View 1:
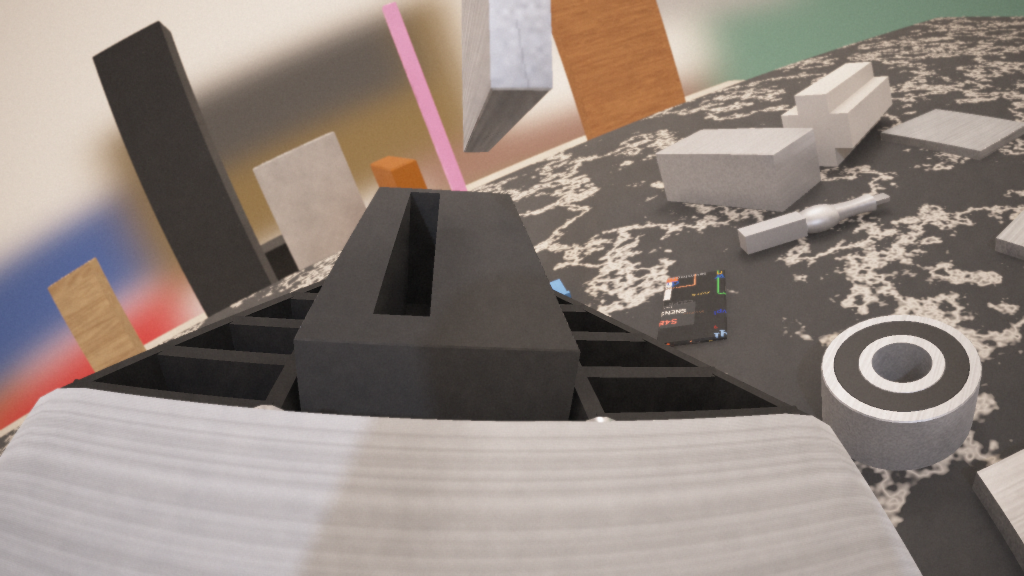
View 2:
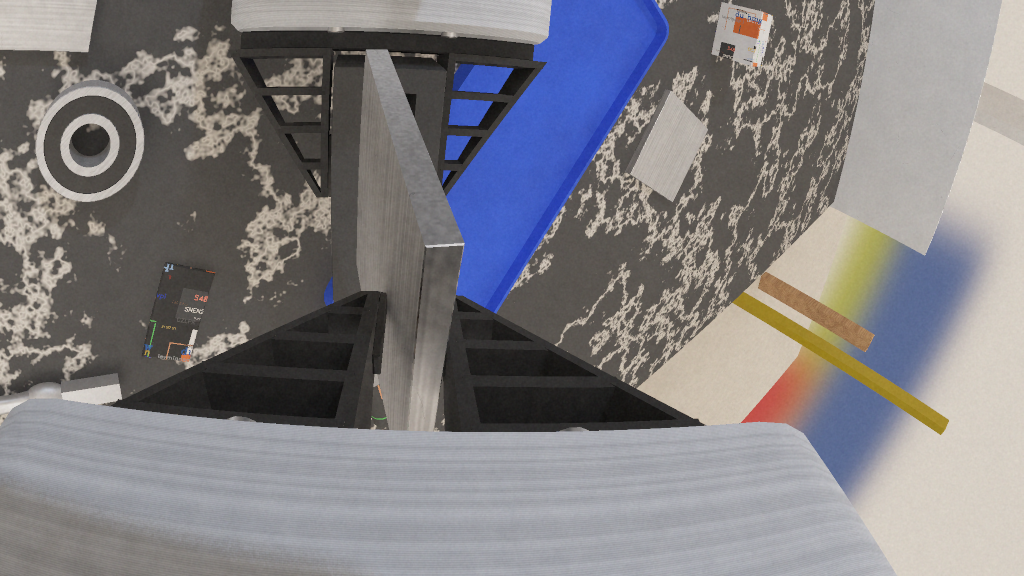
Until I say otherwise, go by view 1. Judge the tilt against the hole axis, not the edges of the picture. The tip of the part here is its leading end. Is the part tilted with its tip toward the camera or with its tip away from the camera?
It's tilted 13.0° with its tip toward the camera.
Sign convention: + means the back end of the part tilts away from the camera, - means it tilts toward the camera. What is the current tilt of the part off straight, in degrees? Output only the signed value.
+13.0
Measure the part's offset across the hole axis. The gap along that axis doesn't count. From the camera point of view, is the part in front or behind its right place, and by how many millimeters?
In front, 17.7 mm
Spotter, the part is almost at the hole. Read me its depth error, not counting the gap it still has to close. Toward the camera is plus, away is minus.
+17.7 mm
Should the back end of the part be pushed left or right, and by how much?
Right, 5.3°
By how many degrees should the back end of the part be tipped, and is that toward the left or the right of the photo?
5.3°, toward the right.
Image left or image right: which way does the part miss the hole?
Image right
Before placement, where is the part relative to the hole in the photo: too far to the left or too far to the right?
It's too far to the right.
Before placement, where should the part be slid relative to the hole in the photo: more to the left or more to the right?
It should be slid more to the left.
